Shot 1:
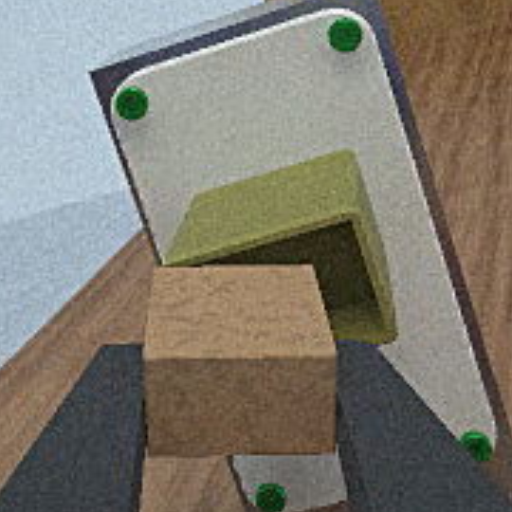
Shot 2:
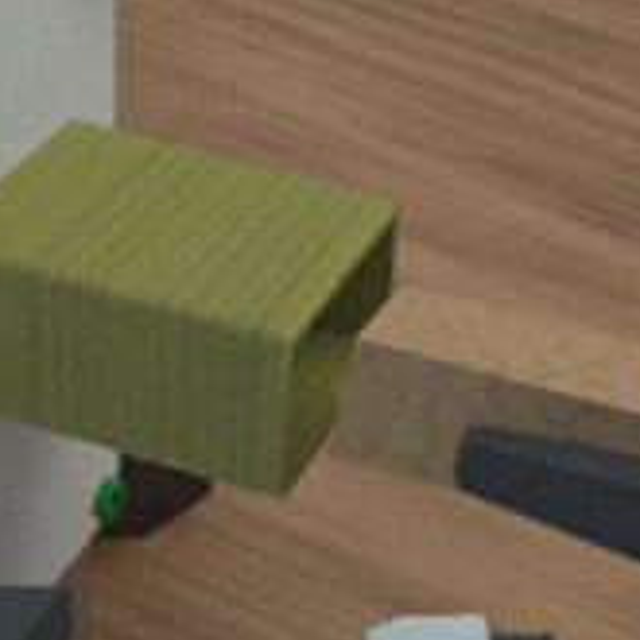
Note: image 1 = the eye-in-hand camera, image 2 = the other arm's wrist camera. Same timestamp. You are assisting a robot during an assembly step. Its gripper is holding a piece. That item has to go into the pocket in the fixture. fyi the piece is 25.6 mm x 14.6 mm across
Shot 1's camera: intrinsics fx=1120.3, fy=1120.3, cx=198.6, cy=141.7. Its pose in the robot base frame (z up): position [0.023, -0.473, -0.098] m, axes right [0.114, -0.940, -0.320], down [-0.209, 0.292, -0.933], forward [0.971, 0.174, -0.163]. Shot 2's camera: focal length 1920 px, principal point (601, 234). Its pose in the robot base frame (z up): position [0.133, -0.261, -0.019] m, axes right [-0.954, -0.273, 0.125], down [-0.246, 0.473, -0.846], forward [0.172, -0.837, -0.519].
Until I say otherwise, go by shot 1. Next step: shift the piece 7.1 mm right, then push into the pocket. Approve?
No. Tilt the piece's rear end 7° left, pivoting on its leading end. Roll it 18° counterclockwise, as seen from its rear end. Then make that move, and slide it straight in.
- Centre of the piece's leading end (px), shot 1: (233, 308)
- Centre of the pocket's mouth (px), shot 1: (278, 302)
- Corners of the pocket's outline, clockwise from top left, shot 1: (169, 271), (351, 218), (388, 334), (208, 383)
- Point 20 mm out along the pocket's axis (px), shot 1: (272, 349)
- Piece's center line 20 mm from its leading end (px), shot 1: (237, 360)
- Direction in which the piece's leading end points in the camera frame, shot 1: [0.00, -0.24, 0.97]
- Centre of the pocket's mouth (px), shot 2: (343, 346)
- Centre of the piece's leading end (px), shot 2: (367, 365)
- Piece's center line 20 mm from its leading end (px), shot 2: (528, 408)
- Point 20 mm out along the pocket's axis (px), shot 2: (496, 388)
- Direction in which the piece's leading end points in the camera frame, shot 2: [-0.97, -0.25, 0.06]
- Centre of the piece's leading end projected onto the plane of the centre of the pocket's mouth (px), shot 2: (324, 353)
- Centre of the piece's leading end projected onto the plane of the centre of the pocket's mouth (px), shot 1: (236, 296)
